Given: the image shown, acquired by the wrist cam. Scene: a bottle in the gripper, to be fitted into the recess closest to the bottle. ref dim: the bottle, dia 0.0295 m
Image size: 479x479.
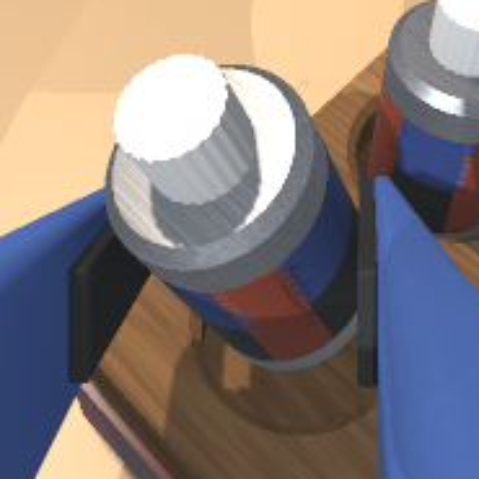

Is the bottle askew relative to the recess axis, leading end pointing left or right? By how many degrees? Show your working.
Leading end at [296, 280]
50 mm back along its center line: [198, 144]
If it were straight, that would be at [310, 101]
The difference has a component of 106.1 px left
At about 7.49 px/mm, that's 106.1 / 7.49 = 14.2 mm
Its top leans asin(14.2 / 50) = 16° that way, so its leading end points right
Answer: Right, 16 degrees
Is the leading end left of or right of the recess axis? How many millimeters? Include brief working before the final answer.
Leading end at [296, 280], recess at [302, 309]
Gap along the axis ≈ 8.4 mm
Pushed straight in, it lands at [294, 302]
Its miss has a component of 8.7 px left
Scale that way ≈ 5.52 px/mm
Offset = 8.7 / 5.52 = 1.6 mm
Answer: Left, 1.6 mm
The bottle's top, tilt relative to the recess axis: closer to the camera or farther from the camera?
Closer
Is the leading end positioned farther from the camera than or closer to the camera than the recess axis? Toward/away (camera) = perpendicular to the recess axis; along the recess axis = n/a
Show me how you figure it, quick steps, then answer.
Leading end at [296, 280], recess at [302, 309]
Gap along the axis ≈ 8.4 mm
Pushed straight in, it lands at [294, 302]
Its miss has a component of 6.5 px farther from the camera
Scale that way ≈ 5.58 px/mm
Offset = 6.5 / 5.58 = 1.2 mm
Answer: Farther
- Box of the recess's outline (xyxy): [201, 217, 402, 421]
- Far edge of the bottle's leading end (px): [300, 209]
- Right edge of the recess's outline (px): [402, 317]
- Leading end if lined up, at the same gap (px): [304, 287]
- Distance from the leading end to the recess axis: 2.0 mm
